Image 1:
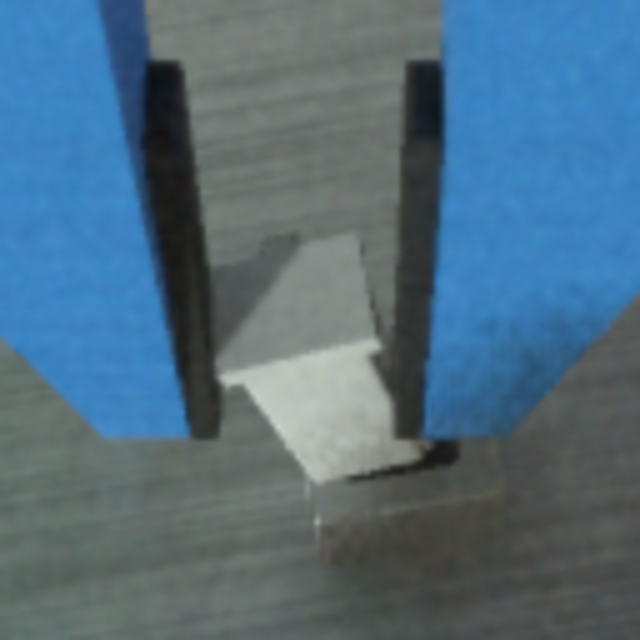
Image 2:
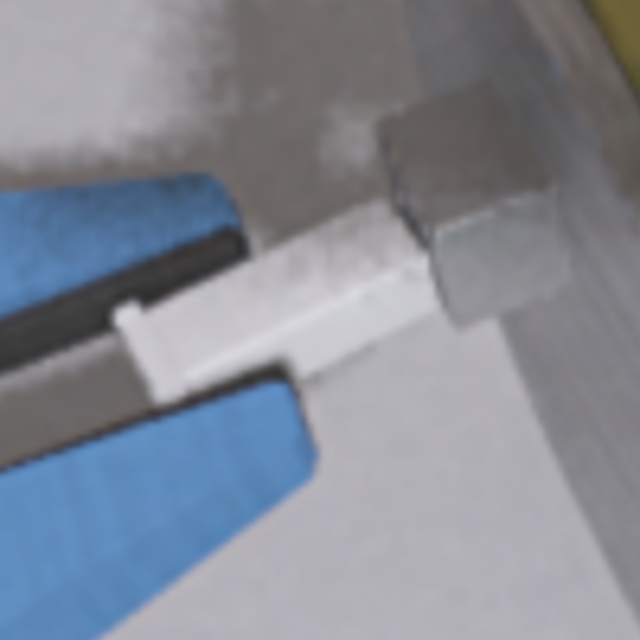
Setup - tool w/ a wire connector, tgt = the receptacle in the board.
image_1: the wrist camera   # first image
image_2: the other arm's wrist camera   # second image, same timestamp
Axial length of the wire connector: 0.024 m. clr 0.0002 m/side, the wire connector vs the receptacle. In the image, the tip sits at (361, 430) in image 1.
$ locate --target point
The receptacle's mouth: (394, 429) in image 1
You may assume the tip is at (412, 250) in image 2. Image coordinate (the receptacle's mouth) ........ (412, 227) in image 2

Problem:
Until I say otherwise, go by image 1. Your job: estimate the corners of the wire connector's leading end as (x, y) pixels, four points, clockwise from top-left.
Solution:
(298, 402), (410, 376), (425, 459), (313, 485)
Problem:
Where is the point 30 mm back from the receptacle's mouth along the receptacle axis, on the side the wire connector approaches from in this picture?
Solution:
(368, 241)
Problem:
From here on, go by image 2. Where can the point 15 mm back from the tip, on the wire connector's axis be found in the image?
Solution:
(246, 333)
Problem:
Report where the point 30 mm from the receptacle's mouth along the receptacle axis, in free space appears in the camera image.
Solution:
(67, 361)
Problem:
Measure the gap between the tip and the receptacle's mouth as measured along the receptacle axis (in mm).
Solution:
0.9
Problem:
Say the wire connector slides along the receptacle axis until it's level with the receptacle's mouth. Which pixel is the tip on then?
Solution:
(422, 246)
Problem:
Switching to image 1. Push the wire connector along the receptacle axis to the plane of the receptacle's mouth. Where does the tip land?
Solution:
(362, 435)
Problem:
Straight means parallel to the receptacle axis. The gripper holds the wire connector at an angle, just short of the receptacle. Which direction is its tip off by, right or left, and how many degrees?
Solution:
Right, 7 degrees
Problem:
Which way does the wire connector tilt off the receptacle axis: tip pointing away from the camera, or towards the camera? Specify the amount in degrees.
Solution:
1° away
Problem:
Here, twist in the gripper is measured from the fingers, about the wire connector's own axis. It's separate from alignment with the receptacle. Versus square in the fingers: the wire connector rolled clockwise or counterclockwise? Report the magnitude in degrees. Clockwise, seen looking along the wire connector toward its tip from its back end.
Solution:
10° counterclockwise
